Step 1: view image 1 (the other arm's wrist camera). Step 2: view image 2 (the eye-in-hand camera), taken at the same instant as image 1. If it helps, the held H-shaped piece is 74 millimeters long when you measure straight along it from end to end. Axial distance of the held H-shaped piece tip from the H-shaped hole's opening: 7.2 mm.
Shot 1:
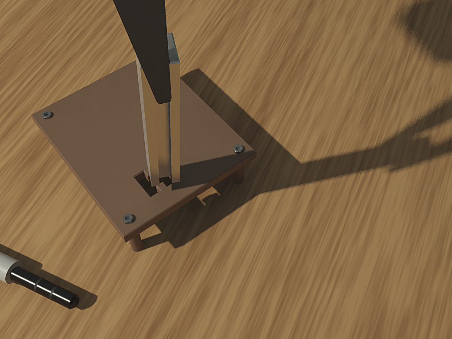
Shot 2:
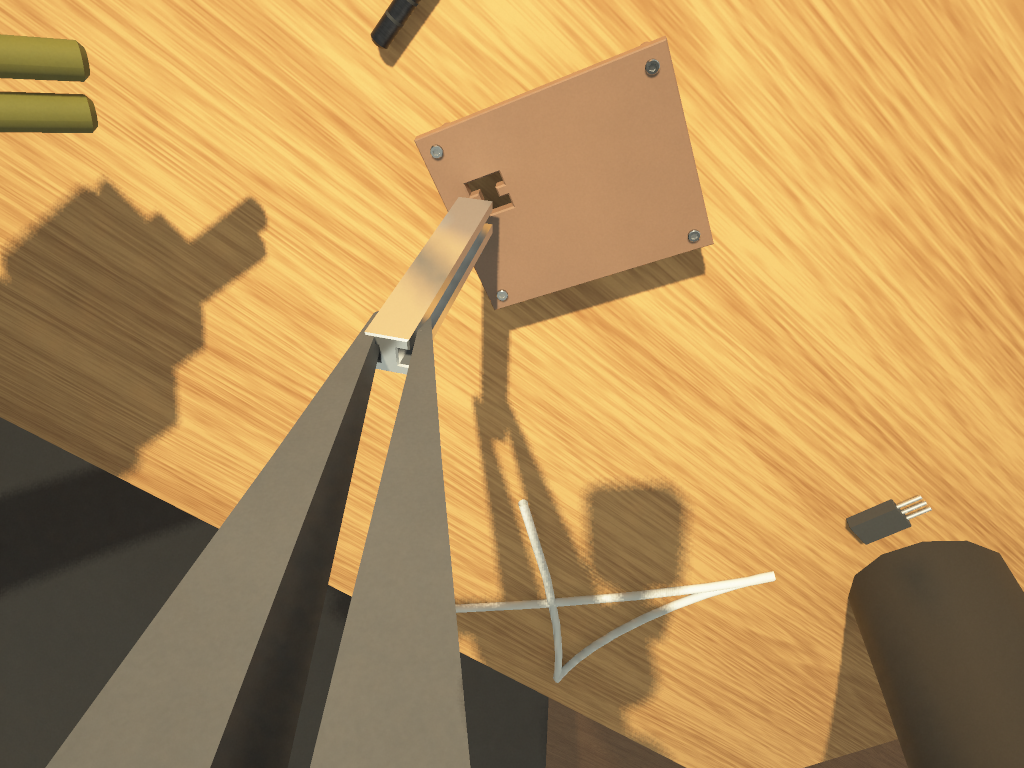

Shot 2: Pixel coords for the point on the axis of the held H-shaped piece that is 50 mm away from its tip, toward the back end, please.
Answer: (422, 299)

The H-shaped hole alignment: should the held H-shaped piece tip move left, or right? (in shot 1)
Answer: Left

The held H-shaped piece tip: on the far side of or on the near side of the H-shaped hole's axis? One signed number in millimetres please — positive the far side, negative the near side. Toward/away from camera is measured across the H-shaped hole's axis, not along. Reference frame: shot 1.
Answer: -3.2

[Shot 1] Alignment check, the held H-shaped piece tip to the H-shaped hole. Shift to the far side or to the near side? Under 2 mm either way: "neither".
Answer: Far side

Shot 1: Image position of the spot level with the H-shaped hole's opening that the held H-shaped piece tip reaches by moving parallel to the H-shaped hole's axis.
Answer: (165, 182)

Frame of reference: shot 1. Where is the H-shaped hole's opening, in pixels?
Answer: (155, 178)

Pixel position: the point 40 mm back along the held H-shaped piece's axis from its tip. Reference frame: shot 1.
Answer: (160, 116)

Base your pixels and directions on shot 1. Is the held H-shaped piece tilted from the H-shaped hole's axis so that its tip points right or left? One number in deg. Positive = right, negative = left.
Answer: -4

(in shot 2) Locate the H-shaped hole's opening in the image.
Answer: (488, 195)

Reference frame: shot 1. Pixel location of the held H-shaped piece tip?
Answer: (163, 172)

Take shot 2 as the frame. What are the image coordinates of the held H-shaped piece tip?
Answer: (476, 214)

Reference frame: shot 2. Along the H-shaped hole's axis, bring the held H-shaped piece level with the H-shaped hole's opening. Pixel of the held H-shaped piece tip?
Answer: (479, 205)

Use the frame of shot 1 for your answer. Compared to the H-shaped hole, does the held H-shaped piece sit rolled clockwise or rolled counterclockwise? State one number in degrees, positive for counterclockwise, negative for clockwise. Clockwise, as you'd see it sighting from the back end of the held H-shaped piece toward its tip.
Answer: -24

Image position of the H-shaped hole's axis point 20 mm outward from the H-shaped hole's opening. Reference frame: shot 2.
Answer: (481, 221)

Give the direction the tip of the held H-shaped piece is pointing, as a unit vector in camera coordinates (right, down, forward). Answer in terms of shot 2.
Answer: [0.24, -0.64, 0.73]

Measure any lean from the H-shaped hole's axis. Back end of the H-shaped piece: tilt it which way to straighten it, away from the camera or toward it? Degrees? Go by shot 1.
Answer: Away from the camera, 9°

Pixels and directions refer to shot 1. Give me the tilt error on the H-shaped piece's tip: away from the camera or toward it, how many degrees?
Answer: Away from the camera, 9°

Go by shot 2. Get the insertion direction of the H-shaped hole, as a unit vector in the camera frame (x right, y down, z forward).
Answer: [0.09, -0.61, 0.79]

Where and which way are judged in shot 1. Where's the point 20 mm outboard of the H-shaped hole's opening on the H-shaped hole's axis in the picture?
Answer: (148, 148)

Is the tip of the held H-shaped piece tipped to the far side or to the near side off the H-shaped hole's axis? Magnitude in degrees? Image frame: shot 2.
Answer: Near side, 6 degrees

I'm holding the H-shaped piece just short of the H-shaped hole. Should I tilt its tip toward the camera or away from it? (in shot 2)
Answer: Away from the camera.
